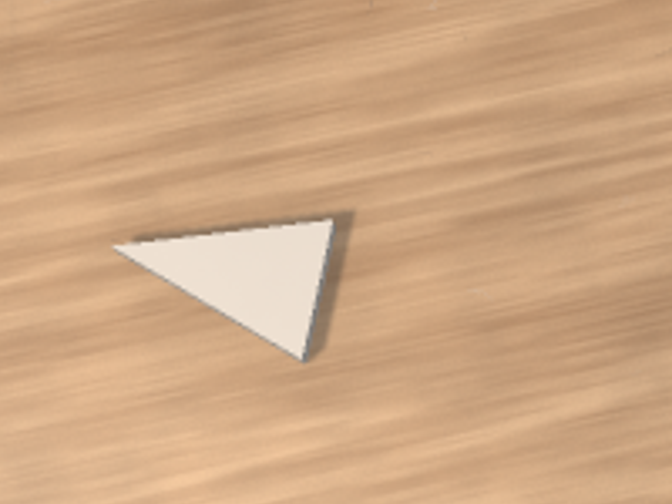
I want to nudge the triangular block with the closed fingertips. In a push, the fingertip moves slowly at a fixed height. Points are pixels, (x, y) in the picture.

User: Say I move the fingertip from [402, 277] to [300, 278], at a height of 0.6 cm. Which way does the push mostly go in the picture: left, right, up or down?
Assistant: left

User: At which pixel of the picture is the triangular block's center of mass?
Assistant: [251, 278]

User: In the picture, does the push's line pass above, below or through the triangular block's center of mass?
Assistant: Through it

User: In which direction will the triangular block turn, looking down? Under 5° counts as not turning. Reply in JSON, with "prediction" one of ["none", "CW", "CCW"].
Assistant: {"prediction": "none"}
